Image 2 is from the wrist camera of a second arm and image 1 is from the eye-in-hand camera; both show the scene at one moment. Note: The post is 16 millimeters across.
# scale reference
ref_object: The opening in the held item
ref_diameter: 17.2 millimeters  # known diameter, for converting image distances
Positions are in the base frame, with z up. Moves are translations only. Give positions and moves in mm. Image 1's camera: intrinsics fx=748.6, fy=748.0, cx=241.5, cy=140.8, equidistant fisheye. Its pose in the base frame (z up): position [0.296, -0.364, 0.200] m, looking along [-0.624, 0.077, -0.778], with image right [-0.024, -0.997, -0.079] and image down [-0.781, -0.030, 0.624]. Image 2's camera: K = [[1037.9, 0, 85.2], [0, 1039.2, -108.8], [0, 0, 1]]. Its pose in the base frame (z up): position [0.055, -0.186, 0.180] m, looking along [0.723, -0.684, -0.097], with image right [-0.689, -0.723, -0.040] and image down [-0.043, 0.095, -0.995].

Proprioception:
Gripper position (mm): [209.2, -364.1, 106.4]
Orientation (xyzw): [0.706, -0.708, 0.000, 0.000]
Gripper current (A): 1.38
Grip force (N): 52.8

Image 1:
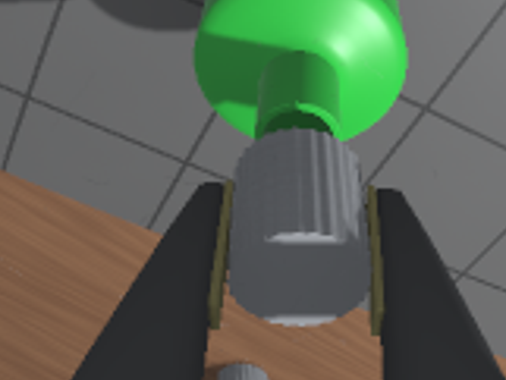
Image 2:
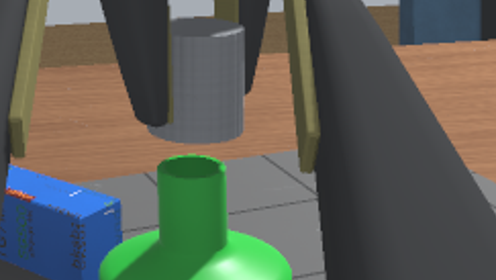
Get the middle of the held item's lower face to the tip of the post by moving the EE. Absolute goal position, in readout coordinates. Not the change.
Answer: [210.5, -363.9, 97.3]
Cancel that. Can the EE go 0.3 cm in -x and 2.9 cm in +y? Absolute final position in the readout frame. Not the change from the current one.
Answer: [206.2, -335.1, 106.4]
